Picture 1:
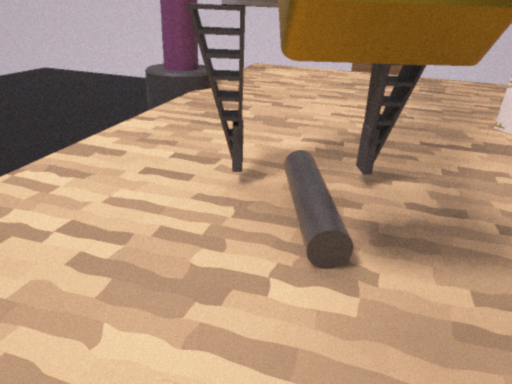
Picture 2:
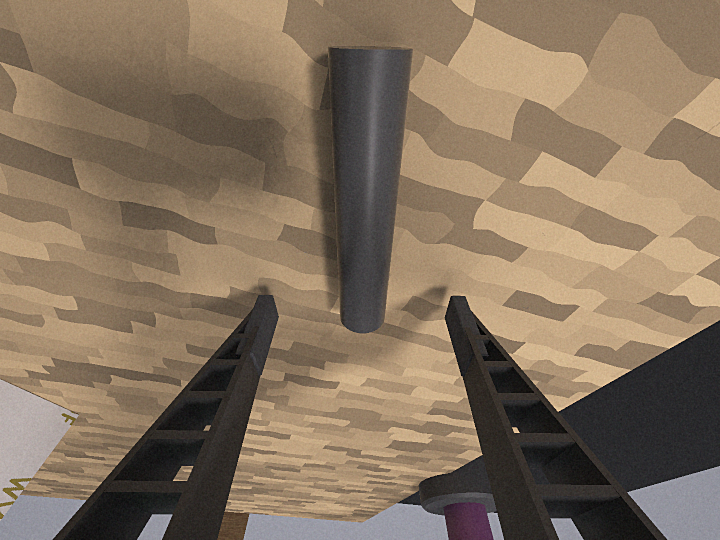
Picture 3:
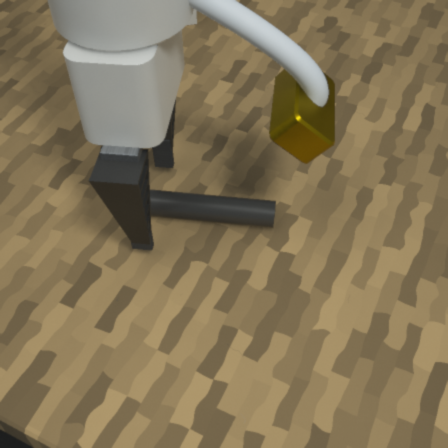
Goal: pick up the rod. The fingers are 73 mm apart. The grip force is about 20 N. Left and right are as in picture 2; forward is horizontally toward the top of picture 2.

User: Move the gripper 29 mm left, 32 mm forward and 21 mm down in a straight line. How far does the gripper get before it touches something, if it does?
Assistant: About 22 mm
